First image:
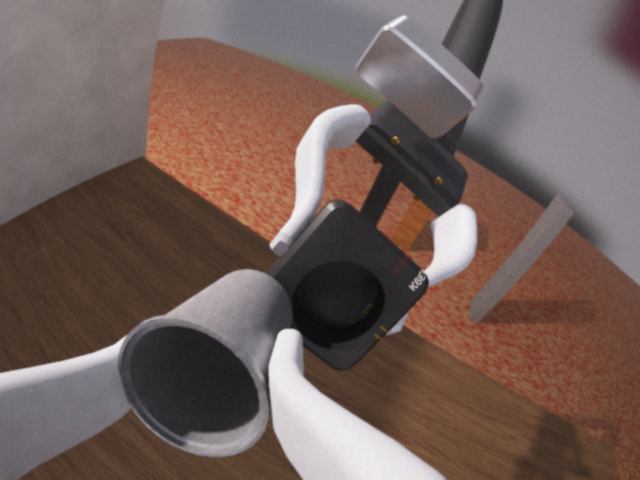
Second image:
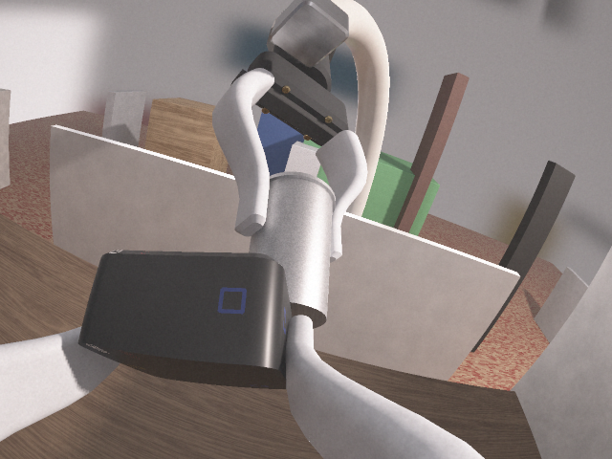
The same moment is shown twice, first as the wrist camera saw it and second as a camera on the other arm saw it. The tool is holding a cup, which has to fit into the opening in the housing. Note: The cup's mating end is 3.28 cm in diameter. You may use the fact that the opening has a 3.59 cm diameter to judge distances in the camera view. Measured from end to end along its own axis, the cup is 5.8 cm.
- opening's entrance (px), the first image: (339, 307)
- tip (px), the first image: (250, 311)
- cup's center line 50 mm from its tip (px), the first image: (199, 378)
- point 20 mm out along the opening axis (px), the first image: (342, 328)
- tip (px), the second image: (283, 317)
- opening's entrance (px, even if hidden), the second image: (203, 295)
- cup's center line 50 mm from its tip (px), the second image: (293, 213)
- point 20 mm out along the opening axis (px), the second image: (212, 242)
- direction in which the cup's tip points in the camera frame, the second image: [-0.06, 0.81, -0.58]
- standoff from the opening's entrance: 1 mm
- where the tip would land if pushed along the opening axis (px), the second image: (283, 320)
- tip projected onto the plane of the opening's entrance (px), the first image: (250, 310)

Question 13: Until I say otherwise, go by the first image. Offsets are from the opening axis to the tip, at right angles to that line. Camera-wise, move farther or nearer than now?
Nearer

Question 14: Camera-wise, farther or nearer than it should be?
Farther

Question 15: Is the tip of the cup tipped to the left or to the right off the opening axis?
right

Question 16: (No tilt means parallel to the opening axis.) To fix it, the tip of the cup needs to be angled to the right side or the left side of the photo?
It needs to be angled to the left side.

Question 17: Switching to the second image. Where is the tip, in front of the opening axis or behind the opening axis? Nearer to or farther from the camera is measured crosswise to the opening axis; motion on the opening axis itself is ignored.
behind

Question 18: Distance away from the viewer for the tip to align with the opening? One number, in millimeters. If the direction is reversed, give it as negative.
-18

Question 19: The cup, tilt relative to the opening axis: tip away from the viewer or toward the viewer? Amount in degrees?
toward, 2°

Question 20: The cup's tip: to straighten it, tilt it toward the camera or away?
Away, by 2°.

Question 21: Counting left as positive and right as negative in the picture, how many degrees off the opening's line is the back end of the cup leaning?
-3°
